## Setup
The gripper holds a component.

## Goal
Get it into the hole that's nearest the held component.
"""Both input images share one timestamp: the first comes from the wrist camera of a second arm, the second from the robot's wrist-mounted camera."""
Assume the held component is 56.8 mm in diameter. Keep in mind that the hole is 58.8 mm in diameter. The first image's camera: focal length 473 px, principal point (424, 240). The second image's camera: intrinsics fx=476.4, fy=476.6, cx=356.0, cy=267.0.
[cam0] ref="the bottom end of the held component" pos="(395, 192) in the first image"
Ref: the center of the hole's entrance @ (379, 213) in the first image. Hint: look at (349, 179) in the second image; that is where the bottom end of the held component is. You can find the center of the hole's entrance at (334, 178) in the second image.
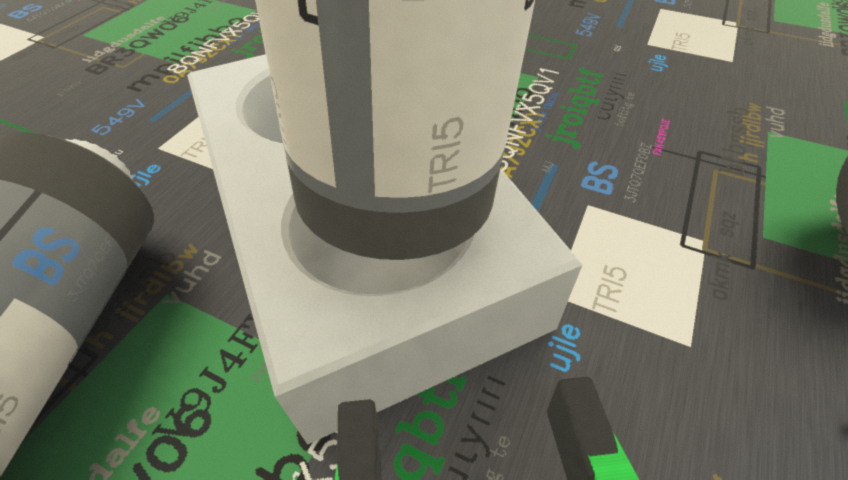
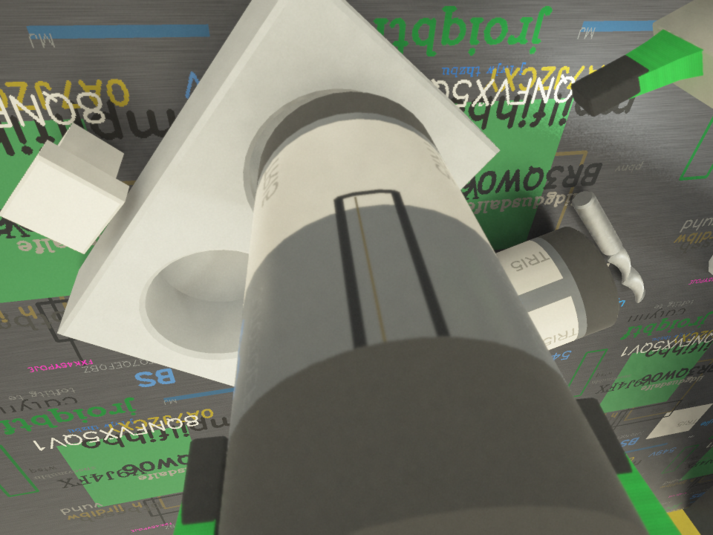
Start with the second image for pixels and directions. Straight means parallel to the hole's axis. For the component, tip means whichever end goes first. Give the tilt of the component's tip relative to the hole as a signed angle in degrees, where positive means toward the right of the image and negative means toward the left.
+5°
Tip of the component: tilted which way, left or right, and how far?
5° to the right
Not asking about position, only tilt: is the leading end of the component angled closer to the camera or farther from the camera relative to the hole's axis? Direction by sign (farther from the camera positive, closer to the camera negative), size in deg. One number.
3
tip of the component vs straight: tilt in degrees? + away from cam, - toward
+3°
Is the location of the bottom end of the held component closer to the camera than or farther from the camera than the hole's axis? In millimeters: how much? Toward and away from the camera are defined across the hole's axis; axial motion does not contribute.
Closer, 7 mm
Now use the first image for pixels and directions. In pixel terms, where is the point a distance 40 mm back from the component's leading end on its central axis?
(396, 57)
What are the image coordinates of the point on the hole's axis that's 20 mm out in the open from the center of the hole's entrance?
(373, 166)
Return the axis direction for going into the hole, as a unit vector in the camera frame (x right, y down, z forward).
[0.02, 0.63, 0.77]
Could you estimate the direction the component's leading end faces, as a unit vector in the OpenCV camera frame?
[-0.05, 0.70, 0.71]
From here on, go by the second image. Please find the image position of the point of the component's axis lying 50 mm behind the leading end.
(369, 280)
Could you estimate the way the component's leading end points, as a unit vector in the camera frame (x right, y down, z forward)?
[-0.11, -0.63, 0.77]
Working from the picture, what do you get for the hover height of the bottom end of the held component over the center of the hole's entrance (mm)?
15 mm
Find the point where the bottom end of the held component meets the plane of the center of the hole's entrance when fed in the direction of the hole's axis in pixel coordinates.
(340, 157)
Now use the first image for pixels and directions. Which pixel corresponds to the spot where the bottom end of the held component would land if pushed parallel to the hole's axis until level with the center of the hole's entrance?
(398, 225)
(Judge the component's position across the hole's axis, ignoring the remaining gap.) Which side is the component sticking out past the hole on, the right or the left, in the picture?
right
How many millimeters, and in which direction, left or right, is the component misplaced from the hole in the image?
5 mm, right
